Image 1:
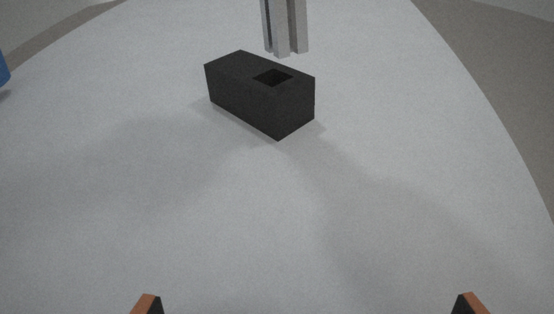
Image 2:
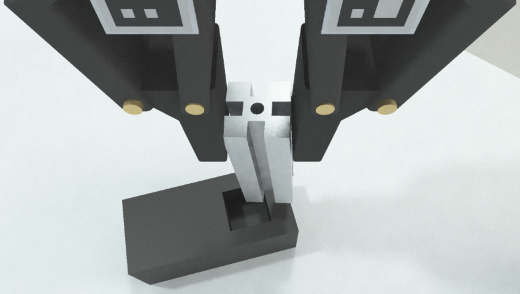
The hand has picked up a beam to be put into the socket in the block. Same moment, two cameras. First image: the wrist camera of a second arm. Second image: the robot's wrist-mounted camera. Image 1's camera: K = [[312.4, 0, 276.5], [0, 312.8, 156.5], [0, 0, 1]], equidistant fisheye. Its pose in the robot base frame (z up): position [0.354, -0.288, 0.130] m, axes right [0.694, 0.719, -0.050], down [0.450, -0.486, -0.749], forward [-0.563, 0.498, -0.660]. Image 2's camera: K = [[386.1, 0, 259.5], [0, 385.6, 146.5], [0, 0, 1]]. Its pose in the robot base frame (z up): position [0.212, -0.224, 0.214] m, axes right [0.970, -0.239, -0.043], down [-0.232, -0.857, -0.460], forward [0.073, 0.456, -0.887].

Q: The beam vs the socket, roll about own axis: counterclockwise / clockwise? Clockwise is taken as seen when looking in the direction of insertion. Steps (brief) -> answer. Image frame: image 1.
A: Across its tip, its midline runs from (271, 54) to (300, 47)
Matched to the socket, that would run from (274, 55) to (297, 46)
So it's rolled about 17° clockwise
Answer: clockwise
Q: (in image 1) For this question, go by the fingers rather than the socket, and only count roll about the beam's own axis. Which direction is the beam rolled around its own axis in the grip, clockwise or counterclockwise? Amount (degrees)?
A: 3° clockwise
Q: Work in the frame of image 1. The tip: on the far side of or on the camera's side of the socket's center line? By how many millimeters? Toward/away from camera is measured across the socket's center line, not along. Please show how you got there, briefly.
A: Image 1: tip at (286, 50), socket at (272, 77)
Image 2: tip at (270, 180), socket at (246, 206)
Let g be the gap along the axis, d the offset away from image 1's camera, and s the offset to the right in image 1
s ≈ 9.5 mm
In image 1 it looks 16.0 mm out along the axis: 0.89 g + 0.45 d - 0.01 s = 16.0
In image 2 it looks 12.9 mm across the axis (right is positive): -0.74 d + 0.68 s = 12.9
Solving: g = 22.5 mm, d = -8.7 mm
Answer: 8.7 mm to the camera's side
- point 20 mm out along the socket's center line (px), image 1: (271, 49)
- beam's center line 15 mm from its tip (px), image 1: (284, 27)
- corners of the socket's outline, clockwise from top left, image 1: (251, 78), (273, 68), (294, 76), (272, 87)
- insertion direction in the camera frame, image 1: [0.05, 0.75, 0.66]
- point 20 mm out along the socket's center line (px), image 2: (242, 191)
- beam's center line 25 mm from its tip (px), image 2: (266, 156)
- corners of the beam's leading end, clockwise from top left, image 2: (249, 159), (293, 160), (292, 203), (246, 201)
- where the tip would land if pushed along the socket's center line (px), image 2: (271, 198)
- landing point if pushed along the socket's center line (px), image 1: (287, 82)
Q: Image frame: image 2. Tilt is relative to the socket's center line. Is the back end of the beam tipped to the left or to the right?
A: left
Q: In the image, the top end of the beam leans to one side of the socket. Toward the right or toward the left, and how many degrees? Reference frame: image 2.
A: Toward the left, 3°
